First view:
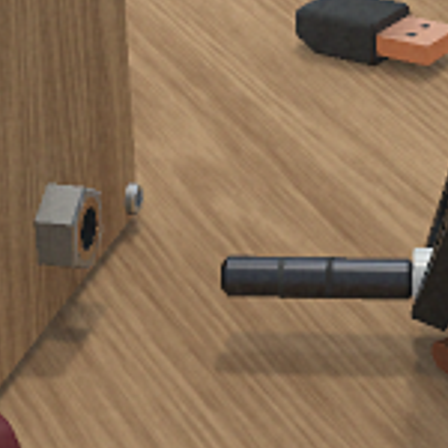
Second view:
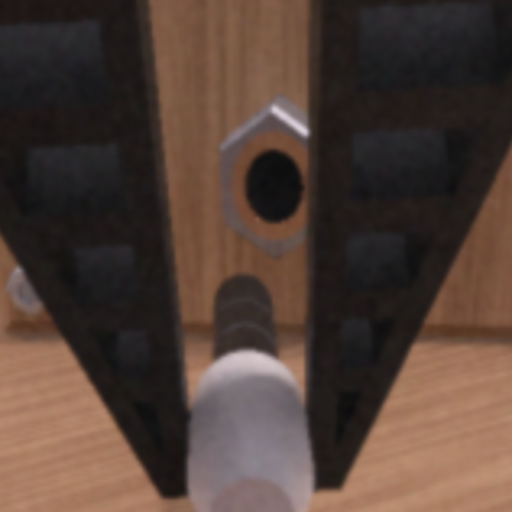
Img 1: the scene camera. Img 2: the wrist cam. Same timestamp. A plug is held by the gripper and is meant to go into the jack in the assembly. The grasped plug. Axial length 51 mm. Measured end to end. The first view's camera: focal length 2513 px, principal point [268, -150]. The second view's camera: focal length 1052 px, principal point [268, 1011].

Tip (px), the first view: [222, 276]
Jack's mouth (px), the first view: [88, 228]
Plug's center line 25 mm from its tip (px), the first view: [382, 278]
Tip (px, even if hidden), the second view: [242, 306]
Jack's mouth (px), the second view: [274, 187]
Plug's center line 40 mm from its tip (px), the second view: [249, 463]
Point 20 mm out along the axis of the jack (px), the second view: [246, 235]
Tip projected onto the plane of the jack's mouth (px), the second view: [272, 247]
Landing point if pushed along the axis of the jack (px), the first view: [90, 262]
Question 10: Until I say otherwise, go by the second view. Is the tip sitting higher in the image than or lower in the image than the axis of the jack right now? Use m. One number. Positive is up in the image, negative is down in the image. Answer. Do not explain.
-0.0057
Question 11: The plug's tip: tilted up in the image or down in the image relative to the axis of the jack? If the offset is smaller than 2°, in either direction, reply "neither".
neither
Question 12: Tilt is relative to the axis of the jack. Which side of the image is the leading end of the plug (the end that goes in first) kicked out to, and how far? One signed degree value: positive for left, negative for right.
10°
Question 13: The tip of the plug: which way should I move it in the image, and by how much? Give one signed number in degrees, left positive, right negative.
-10°
